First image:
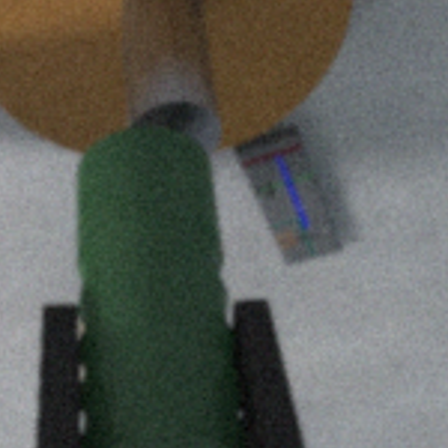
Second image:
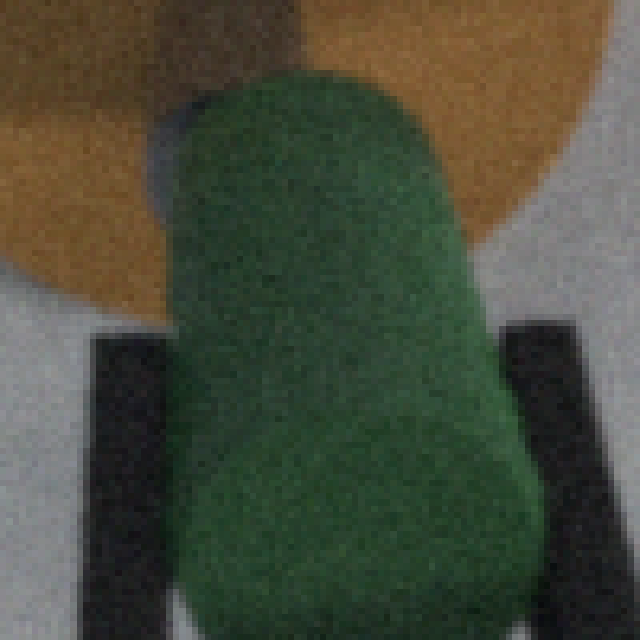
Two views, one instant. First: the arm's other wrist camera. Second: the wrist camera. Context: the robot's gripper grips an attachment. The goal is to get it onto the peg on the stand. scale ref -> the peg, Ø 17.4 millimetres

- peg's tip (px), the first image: (174, 136)
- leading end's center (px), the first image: (144, 175)
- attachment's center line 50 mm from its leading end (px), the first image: (161, 422)
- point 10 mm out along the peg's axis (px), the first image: (178, 175)
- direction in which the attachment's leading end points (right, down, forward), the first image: [-0.02, -0.78, 0.63]
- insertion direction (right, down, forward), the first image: [-0.02, -0.78, 0.63]
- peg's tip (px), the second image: (235, 174)
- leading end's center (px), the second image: (306, 199)
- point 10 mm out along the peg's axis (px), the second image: (238, 217)
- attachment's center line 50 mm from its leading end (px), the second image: (348, 497)
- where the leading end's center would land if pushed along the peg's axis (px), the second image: (301, 162)
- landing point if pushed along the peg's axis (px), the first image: (141, 141)
